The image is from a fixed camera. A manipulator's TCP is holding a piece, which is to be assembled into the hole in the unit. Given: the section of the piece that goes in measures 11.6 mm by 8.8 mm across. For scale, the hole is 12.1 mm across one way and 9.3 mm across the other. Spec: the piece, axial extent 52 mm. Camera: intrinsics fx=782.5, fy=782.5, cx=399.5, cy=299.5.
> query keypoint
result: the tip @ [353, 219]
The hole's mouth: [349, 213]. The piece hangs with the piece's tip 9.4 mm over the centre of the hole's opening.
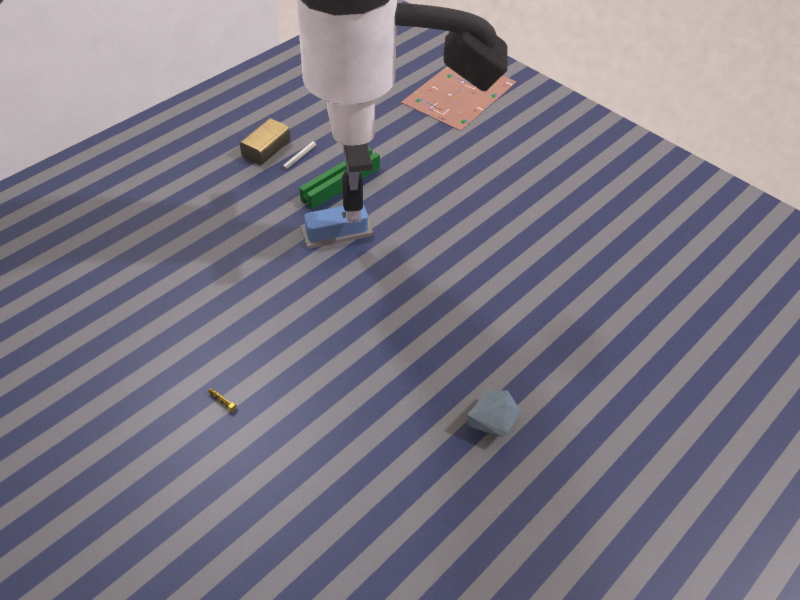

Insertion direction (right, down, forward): [-0.03, 0.65, 0.76]
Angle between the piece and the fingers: 0°
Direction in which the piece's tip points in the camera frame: [-0.03, 0.65, 0.76]
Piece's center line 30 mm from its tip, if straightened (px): [352, 192]
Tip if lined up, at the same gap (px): [348, 205]

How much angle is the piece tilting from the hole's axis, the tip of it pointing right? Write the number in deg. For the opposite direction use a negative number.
0

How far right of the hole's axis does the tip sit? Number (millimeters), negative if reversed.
3.5

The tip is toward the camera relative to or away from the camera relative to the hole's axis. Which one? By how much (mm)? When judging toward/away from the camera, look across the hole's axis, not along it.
Toward, 17.2 mm

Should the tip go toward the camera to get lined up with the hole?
No
